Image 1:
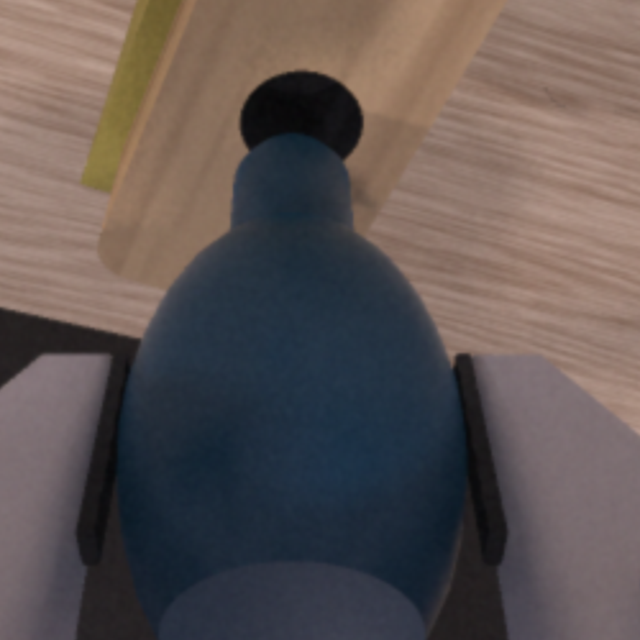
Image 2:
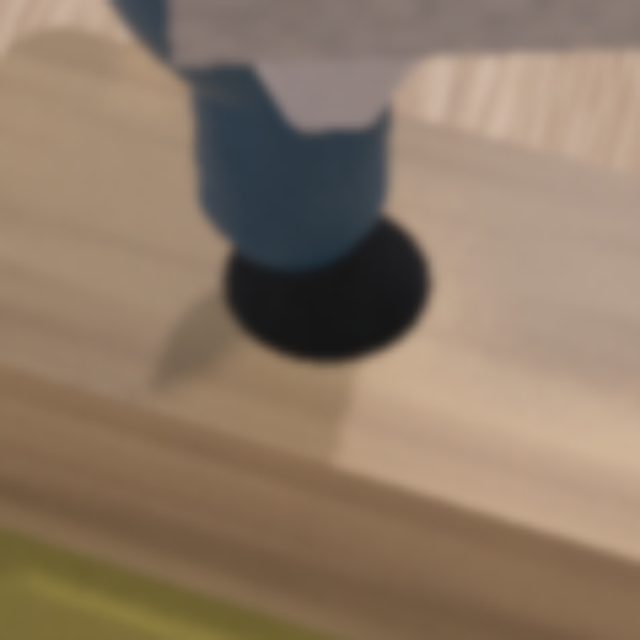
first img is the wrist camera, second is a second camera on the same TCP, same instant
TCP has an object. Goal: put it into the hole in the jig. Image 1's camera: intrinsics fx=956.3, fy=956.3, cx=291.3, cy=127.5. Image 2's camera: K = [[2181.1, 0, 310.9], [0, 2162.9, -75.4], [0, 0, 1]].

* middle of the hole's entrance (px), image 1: (301, 124)
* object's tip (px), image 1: (291, 170)
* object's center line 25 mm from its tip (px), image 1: (291, 306)
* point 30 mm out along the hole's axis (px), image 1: (303, 275)
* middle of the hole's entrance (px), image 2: (327, 279)
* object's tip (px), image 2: (292, 211)
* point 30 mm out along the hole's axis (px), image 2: (329, 8)
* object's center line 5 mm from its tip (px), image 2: (292, 168)
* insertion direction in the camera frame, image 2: [0.00, 0.75, 0.67]
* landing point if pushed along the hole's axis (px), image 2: (293, 268)
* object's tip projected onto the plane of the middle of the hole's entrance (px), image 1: (291, 140)
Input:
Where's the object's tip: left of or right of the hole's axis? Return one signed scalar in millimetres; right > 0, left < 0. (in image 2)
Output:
-3
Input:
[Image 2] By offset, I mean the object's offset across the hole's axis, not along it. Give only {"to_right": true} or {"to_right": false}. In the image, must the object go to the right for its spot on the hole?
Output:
{"to_right": true}
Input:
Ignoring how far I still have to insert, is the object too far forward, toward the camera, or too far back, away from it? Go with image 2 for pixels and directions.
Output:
It's too far back.
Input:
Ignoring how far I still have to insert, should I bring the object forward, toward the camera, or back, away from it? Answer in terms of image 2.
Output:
I should bring it forward.
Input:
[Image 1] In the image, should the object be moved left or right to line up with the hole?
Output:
Right
